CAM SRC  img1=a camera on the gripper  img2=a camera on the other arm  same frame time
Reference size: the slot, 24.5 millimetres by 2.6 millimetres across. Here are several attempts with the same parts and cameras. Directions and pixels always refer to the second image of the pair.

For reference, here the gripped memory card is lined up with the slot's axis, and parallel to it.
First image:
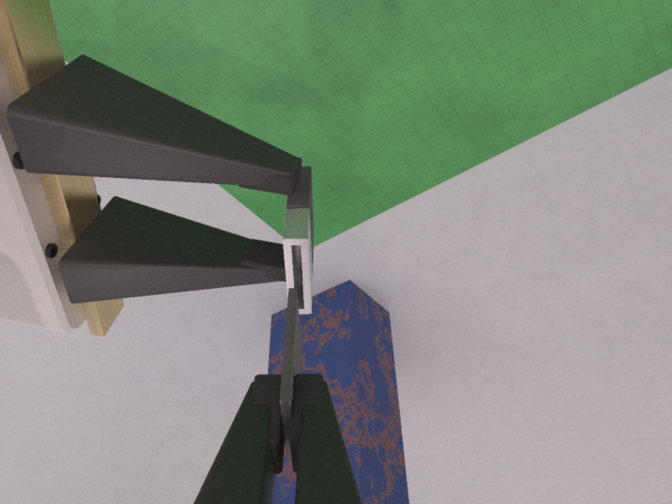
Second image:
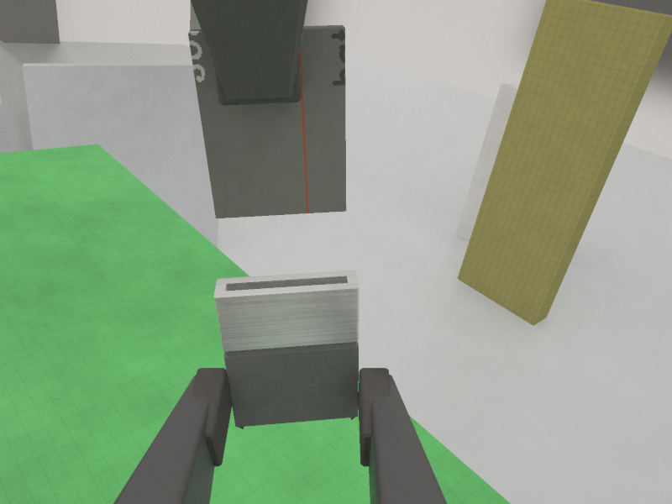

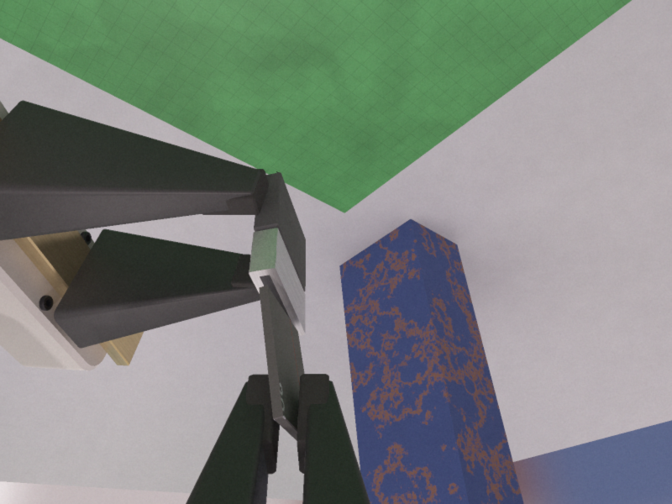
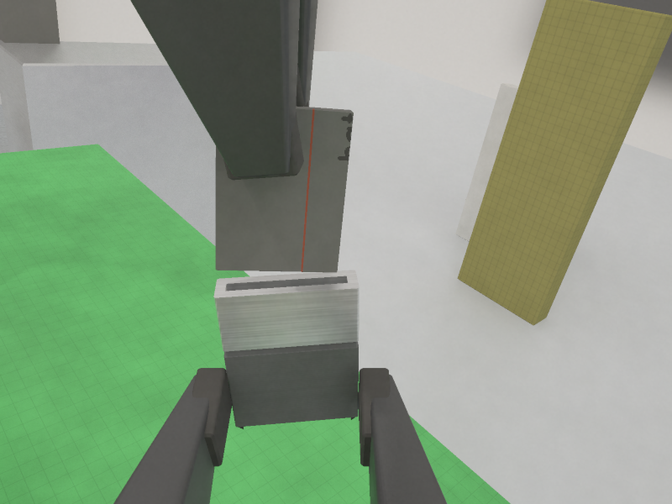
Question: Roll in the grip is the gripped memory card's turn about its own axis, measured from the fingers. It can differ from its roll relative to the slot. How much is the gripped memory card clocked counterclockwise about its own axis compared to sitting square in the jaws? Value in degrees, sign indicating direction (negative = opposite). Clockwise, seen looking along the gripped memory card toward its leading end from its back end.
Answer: +14
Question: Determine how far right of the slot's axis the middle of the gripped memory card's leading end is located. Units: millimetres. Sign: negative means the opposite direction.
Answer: -1.7
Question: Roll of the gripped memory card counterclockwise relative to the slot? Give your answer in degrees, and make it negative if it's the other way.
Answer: +3

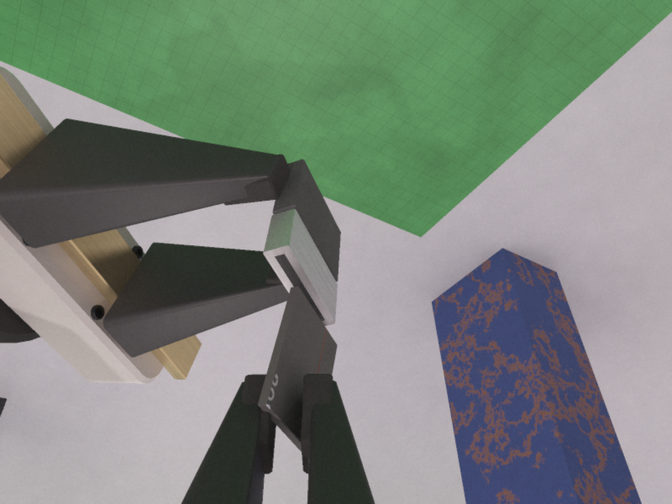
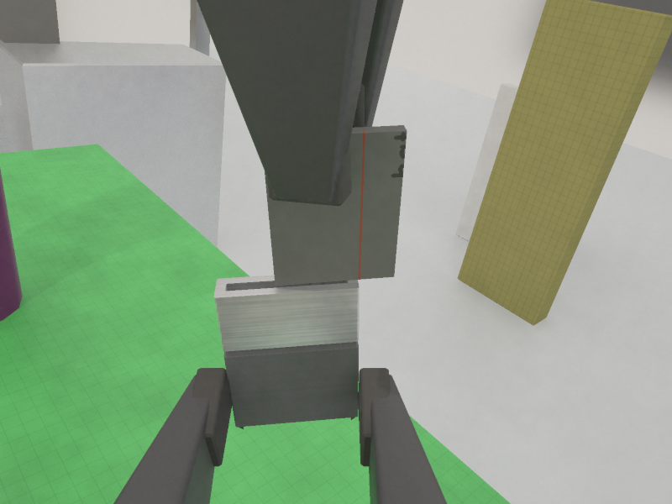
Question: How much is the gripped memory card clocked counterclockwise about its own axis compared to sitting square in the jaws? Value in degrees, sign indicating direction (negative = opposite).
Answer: +23
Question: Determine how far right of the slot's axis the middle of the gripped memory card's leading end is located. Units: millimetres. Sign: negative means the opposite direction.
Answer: +9.6
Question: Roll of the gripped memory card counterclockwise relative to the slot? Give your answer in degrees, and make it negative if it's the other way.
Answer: +1

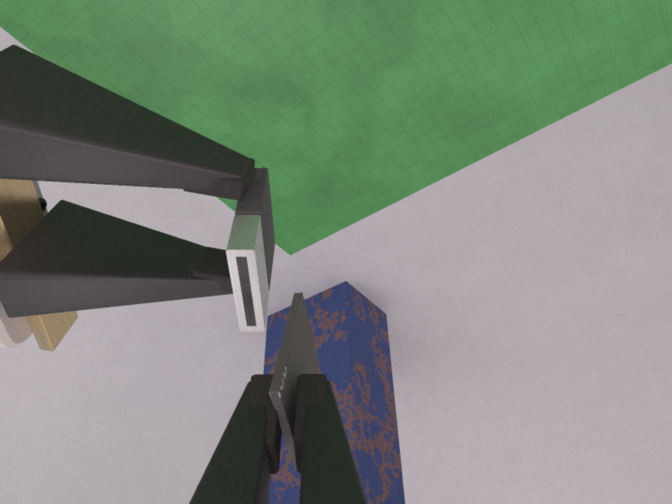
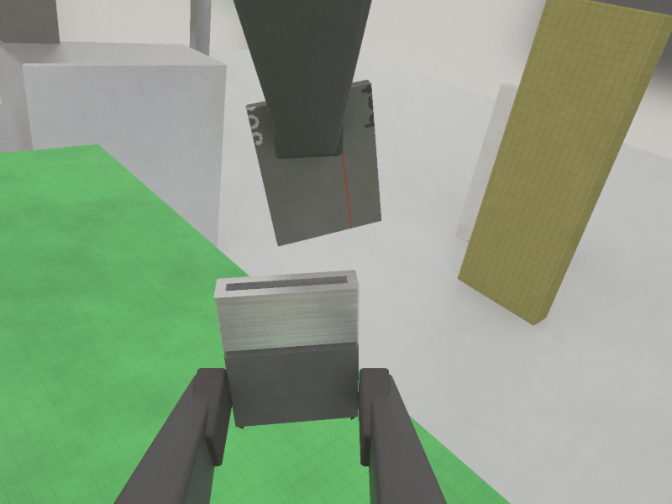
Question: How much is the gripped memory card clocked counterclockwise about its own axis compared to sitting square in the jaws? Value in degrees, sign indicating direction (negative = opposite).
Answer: +9
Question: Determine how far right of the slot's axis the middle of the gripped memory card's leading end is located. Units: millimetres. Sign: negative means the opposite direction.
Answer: +9.5
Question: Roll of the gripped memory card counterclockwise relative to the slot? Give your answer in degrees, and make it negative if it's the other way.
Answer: +9

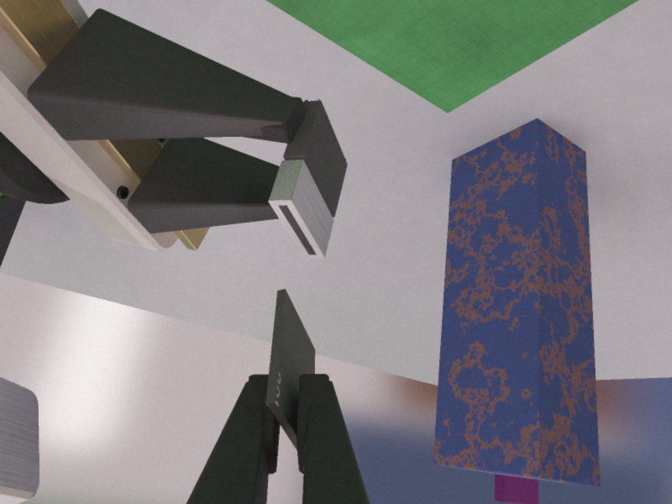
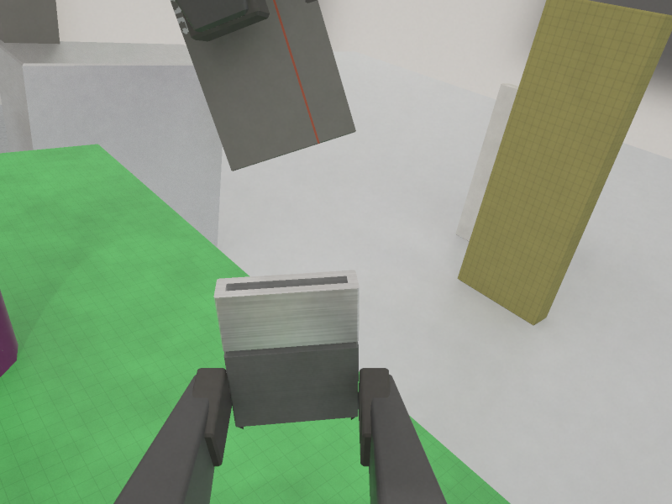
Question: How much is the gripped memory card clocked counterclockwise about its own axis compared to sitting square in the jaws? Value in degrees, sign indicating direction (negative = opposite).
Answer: +16
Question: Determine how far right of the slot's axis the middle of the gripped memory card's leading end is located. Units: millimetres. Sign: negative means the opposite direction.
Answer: +3.1
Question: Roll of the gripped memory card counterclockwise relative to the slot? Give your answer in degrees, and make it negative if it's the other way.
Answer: +1
